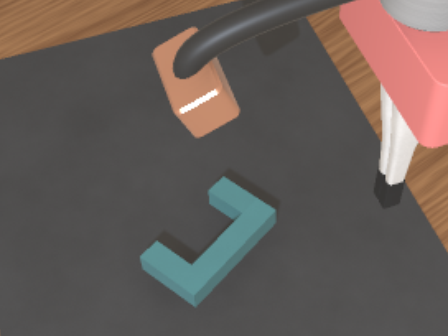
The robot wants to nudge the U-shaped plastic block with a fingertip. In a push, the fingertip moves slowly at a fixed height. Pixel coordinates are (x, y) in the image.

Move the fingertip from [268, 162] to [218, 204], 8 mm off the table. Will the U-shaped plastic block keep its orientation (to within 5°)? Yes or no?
No
